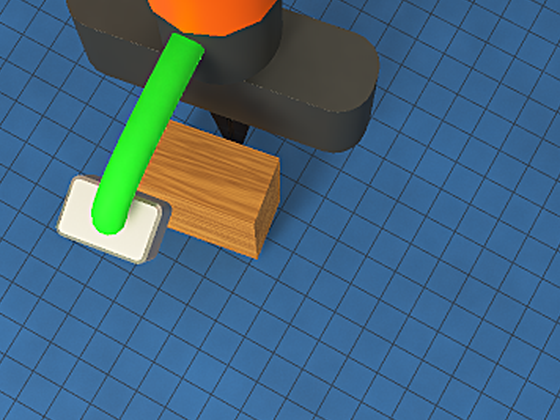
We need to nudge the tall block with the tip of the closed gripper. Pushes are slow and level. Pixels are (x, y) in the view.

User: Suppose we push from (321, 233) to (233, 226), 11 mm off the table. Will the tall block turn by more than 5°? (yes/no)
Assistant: yes
